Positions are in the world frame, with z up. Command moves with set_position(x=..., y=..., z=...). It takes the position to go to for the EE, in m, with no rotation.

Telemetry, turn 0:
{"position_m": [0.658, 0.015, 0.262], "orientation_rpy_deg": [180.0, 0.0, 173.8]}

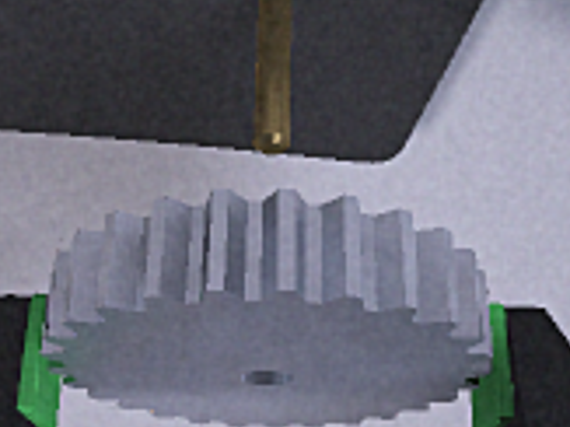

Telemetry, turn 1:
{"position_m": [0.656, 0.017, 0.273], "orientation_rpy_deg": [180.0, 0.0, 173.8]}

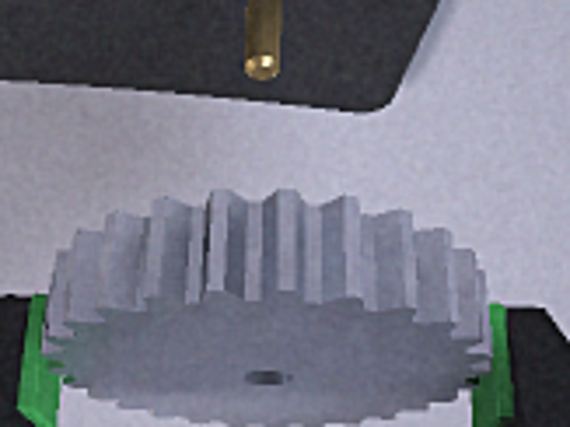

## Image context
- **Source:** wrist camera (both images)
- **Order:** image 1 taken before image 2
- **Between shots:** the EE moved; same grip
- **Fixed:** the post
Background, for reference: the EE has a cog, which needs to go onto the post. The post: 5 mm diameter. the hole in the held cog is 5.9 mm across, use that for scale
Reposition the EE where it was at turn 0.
set_position(x=0.658, y=0.015, z=0.262)
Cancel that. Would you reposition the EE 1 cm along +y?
set_position(x=0.656, y=0.027, z=0.273)
